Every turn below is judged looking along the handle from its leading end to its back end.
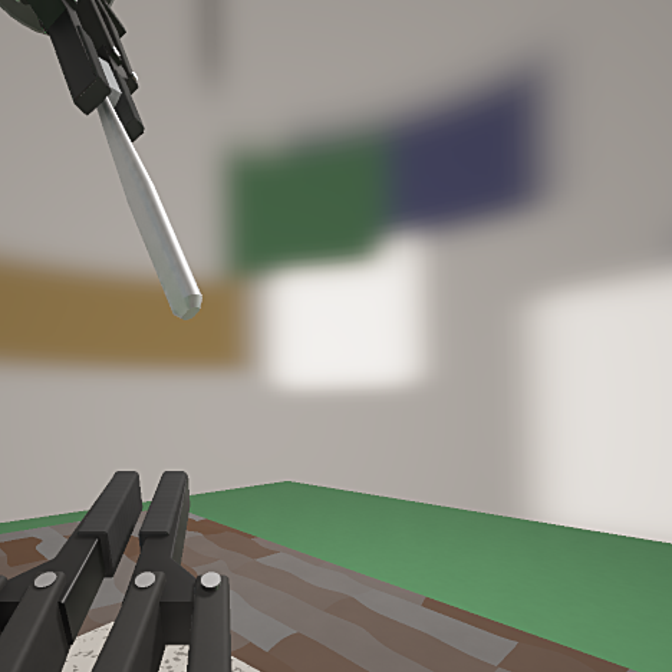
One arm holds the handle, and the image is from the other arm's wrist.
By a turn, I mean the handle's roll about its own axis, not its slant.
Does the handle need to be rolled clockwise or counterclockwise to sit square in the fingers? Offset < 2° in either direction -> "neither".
clockwise
